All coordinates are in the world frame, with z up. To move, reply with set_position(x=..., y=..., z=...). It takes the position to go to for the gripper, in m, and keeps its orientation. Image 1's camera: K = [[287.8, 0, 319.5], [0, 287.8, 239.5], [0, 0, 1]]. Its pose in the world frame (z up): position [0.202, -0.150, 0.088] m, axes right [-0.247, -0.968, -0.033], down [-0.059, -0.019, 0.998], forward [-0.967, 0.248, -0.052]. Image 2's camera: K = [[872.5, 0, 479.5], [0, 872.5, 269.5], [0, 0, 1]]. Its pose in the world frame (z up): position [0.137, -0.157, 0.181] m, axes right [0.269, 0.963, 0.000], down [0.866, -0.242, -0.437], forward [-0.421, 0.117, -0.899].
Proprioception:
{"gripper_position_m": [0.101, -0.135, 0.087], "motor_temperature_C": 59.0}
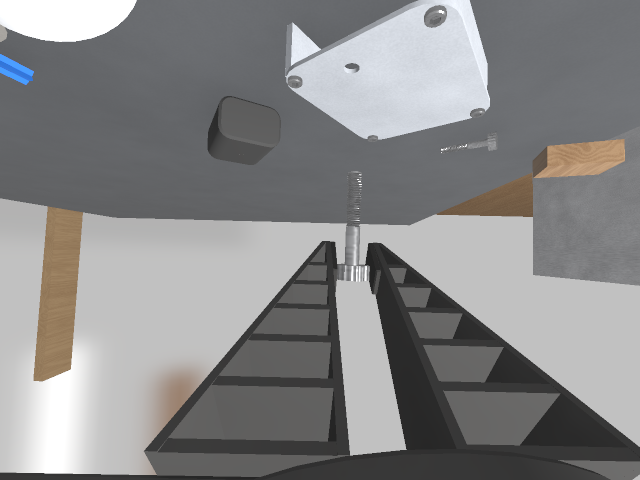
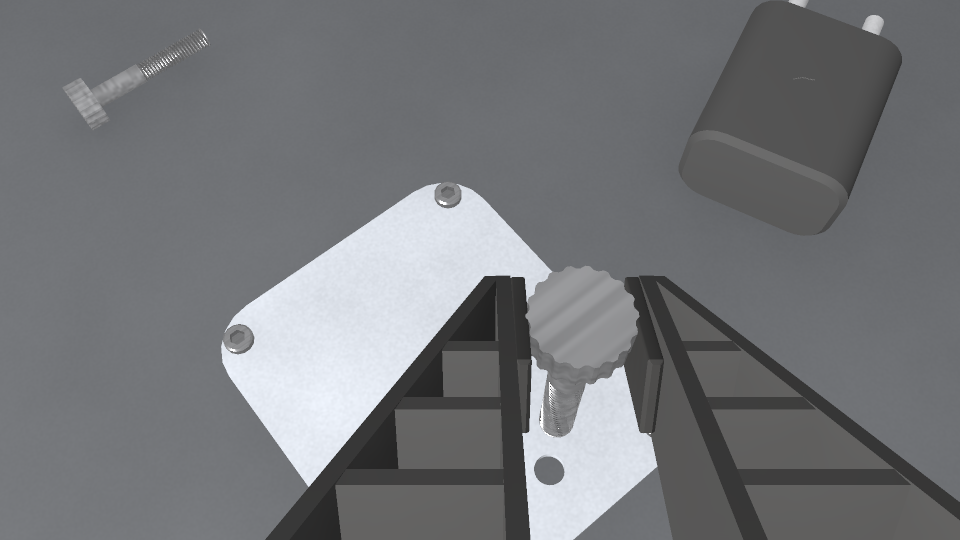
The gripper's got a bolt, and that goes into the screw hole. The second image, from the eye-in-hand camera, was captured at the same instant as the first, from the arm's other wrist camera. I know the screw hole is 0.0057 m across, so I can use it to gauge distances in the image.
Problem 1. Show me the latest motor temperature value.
59.0 C
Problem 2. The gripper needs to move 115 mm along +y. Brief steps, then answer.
Now at [0.101, -0.135, 0.087]
Move by [0.000, 0.115, 0.000]
x: 0.101 + 0.000 = 0.101
y: -0.135 + 0.115 = -0.020
z: 0.087 + 0.000 = 0.087
=> set_position(x=0.101, y=-0.020, z=0.087)
